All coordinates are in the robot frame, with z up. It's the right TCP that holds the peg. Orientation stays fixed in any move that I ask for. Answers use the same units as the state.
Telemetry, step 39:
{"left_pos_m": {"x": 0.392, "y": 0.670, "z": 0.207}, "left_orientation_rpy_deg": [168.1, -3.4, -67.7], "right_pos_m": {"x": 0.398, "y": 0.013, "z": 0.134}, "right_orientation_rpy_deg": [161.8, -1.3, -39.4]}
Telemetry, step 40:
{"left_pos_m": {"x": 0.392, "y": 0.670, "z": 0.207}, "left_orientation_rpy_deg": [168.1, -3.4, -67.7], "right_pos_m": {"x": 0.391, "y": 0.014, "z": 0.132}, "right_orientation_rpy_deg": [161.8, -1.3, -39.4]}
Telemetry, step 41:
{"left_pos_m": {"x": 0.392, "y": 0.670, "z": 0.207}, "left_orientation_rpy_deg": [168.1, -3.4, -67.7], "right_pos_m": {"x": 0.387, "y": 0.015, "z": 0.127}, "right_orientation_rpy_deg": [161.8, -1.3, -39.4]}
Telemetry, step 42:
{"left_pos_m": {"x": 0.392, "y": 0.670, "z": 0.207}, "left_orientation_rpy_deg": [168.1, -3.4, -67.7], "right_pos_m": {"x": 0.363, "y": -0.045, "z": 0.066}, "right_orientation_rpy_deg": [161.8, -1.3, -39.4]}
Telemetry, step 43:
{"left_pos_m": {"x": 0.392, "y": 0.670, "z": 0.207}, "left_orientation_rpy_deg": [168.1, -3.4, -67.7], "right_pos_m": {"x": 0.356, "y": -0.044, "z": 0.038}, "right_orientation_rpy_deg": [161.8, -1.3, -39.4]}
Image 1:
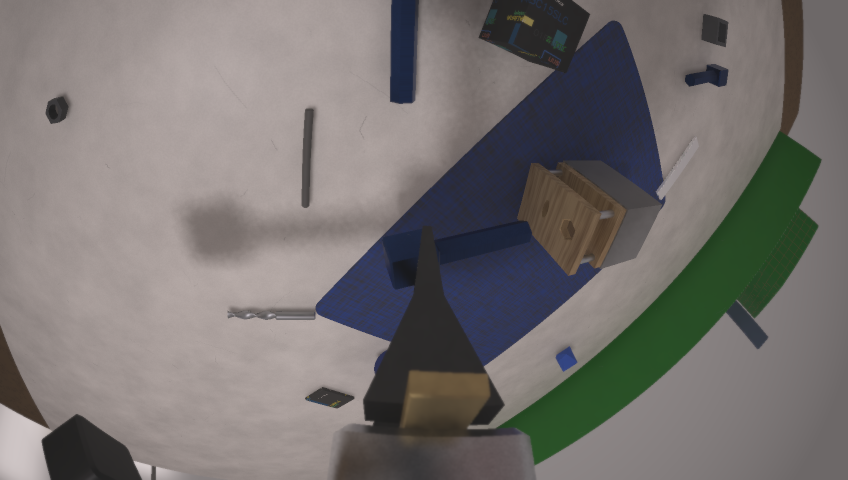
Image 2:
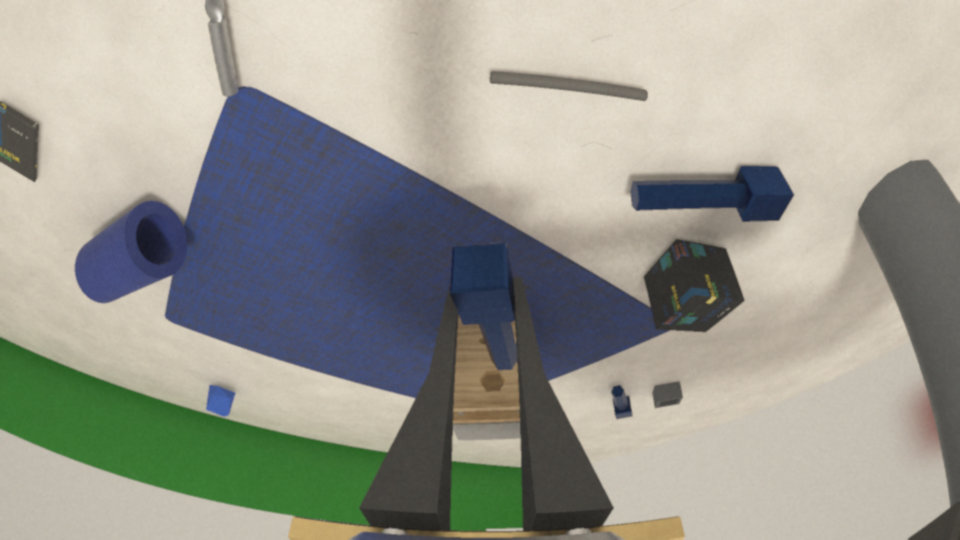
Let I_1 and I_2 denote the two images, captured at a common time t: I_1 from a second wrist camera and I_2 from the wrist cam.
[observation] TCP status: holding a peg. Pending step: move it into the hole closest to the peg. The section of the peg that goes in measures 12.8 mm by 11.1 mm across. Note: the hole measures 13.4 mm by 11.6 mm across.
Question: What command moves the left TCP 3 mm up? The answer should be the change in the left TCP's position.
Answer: {"x": 0.000, "y": 0.000, "z": 0.003}
